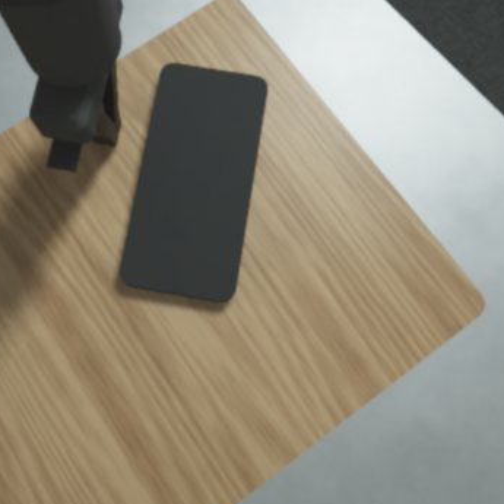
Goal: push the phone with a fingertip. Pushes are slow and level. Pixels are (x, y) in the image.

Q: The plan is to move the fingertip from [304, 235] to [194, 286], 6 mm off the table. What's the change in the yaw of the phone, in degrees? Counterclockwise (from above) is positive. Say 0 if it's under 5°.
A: -20
